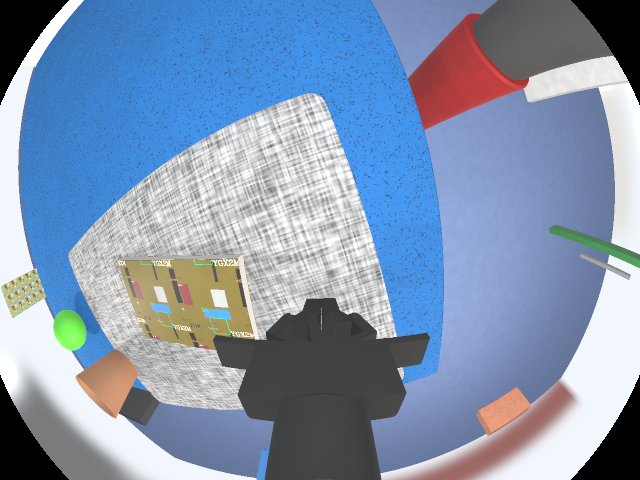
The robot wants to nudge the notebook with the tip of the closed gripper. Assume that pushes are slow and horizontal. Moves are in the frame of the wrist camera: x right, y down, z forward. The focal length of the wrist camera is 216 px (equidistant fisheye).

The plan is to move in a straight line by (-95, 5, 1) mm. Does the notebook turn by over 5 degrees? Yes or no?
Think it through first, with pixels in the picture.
The push goes from (321, 308) to (211, 307).
In the picture, it goes mostly left.
The center of mass is at (181, 304).
The push's line passes through the center of mass.
Pushing left, through the center of mass, slides it with almost no turn.
Answer: No

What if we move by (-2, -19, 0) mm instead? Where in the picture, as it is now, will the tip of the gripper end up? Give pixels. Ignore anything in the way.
(318, 284)

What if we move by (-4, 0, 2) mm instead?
(315, 307)

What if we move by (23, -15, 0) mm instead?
(350, 289)

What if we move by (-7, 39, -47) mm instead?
(310, 385)
